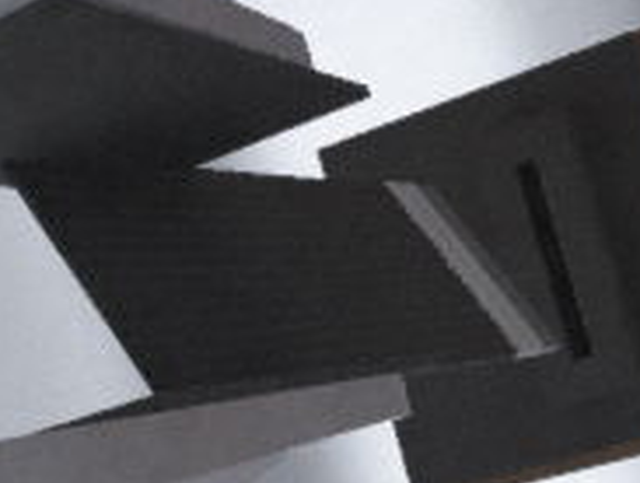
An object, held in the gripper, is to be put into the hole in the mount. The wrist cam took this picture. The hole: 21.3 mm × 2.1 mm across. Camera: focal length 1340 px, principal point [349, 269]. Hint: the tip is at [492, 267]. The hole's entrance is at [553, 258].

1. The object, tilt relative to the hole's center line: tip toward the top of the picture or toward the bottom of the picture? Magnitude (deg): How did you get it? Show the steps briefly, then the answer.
Tip at [492, 267]
50 mm back along its center line: [174, 277]
If it were straight, that would be at [250, 257]
The difference has a component of 24.8 px toward the bottom of the picture
At about 15.92 px/mm, that's 24.8 / 15.92 = 1.6 mm
Its rear end leans asin(1.6 / 50) = 2° that way, so its tip points toward the top of the picture
=> 2° up

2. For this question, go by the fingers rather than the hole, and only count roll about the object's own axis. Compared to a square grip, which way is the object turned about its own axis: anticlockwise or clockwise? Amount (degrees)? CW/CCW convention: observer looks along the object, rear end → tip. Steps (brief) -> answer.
Across its tip, its midline runs from [429, 189] to [557, 348]
Square in the fingers, that would run from [463, 167] to [521, 368]
So it's rolled about 24° anticlockwise
=> 24° anticlockwise

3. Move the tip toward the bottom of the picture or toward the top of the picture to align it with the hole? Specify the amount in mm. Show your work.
Tip at [492, 267], hole at [553, 258]
Gap along the axis ≈ 11.5 mm
Pushed straight in, it lands at [525, 268]
Its miss has a component of 11.6 px toward the bottom of the picture
Scale that way ≈ 9.66 px/mm
Offset = 11.6 / 9.66 = 1.2 mm
=> 1.2 mm up

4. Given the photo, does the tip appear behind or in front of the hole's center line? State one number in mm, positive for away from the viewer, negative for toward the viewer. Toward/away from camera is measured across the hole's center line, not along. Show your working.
Tip at [492, 267], hole at [553, 258]
Gap along the axis ≈ 11.5 mm
Pushed straight in, it lands at [525, 268]
Its miss has a component of 27.4 px away from the viewer
Scale that way ≈ 9.4 px/mm
Offset = 27.4 / 9.4 = 2.9 mm
=> 2.9

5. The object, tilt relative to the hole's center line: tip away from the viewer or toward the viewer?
toward

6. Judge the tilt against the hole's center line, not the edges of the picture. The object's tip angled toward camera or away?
toward

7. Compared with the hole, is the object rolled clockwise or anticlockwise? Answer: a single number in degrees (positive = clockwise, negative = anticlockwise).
-24

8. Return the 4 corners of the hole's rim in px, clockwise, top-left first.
[515, 163], [533, 157], [592, 354], [573, 360]

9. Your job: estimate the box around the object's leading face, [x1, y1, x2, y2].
[426, 186, 561, 351]

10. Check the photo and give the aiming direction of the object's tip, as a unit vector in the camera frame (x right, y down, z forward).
[0.50, -0.01, 0.87]

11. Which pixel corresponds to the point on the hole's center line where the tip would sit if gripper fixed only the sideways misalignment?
[522, 256]
